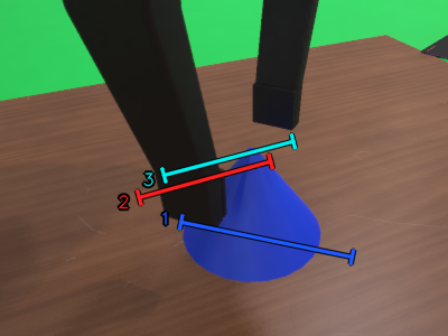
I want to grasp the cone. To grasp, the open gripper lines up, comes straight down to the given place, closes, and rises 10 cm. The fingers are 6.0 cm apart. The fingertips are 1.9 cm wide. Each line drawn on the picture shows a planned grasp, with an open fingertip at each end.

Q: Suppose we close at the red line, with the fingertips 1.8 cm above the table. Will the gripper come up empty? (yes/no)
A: yes
